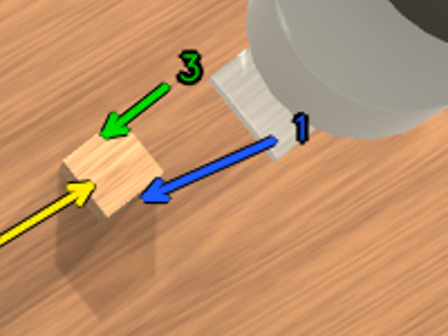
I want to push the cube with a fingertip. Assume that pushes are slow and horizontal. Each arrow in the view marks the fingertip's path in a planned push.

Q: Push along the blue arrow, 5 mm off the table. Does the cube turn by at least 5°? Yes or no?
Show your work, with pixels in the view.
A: The push goes from [272, 140] to [146, 197].
In the view, it goes mostly left.
The center of mass is at [110, 171].
The push's line passes below the center of mass.
Pushing left, below the center of mass, turns it clockwise.
Answer: Yes
